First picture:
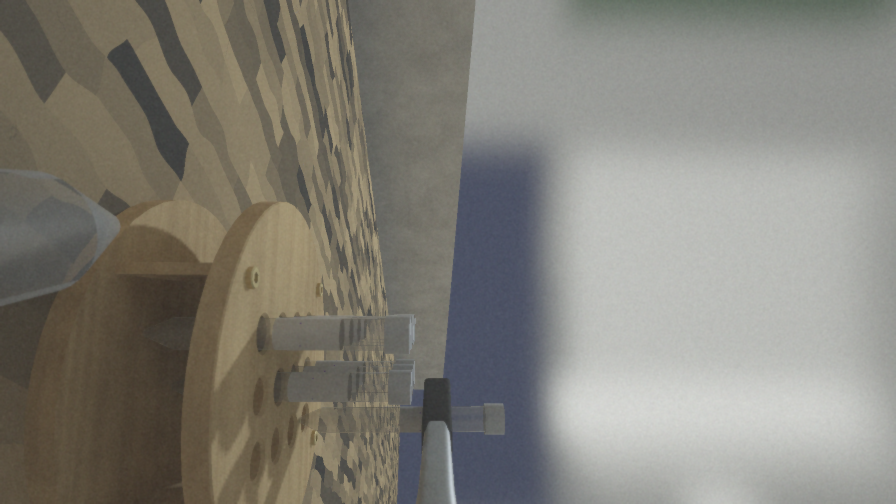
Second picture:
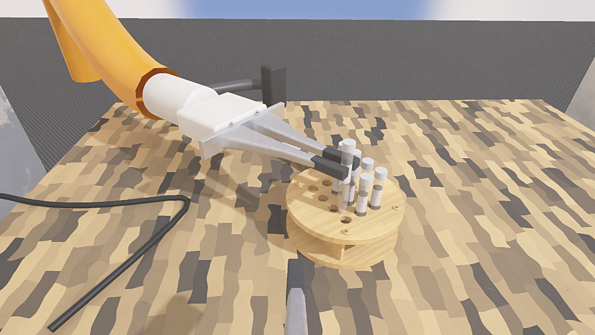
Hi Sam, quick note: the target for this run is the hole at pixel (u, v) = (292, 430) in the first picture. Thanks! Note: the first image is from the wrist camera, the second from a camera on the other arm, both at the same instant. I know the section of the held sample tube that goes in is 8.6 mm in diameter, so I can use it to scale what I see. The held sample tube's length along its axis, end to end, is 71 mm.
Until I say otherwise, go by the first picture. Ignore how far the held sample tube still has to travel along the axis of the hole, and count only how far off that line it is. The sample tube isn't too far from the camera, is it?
Yes, it is.
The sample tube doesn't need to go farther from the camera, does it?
No, it doesn't.
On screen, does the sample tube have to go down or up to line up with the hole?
Down
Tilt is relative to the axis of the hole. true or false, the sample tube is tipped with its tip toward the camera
false
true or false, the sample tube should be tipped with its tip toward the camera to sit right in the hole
true
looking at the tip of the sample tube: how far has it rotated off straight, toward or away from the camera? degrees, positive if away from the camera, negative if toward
+2°
